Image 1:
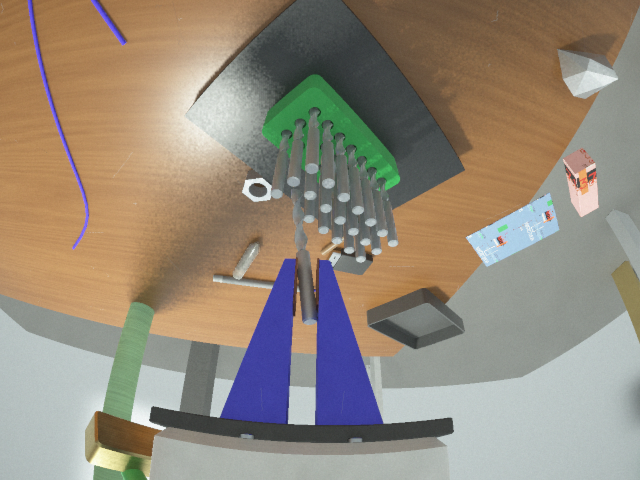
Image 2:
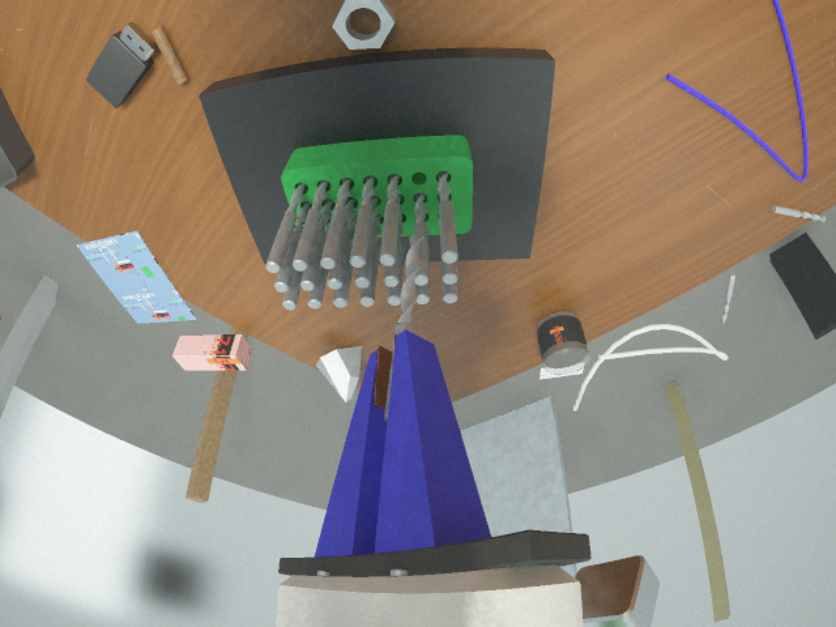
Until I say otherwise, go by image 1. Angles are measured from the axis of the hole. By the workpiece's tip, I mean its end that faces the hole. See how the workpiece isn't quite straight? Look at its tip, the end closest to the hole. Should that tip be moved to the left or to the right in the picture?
Right
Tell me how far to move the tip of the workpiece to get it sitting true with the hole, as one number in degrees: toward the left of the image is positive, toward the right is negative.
-7.4°
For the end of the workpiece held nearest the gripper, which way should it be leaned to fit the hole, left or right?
left
